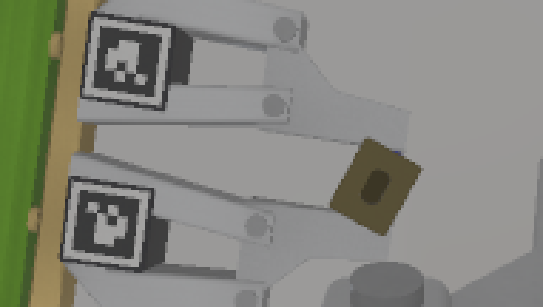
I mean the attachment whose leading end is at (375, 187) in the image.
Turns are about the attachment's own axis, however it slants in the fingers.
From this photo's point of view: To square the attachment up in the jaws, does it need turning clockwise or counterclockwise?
counterclockwise
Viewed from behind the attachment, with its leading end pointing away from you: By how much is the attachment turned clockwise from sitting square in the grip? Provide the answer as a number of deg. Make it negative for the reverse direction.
-20
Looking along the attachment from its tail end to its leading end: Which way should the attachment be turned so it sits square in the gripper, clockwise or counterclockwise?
clockwise
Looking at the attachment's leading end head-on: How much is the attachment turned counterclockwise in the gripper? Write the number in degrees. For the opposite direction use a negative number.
-20
